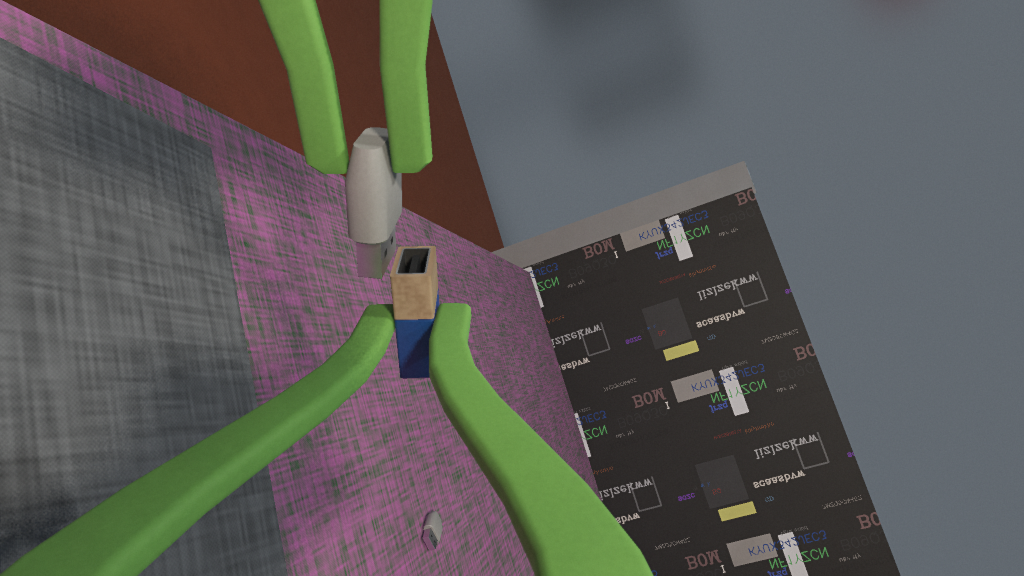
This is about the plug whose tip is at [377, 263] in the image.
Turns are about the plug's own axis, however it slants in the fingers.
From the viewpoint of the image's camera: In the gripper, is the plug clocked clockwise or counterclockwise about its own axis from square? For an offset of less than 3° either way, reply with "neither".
clockwise
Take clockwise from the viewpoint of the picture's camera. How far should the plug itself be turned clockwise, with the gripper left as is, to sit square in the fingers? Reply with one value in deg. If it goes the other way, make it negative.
-7
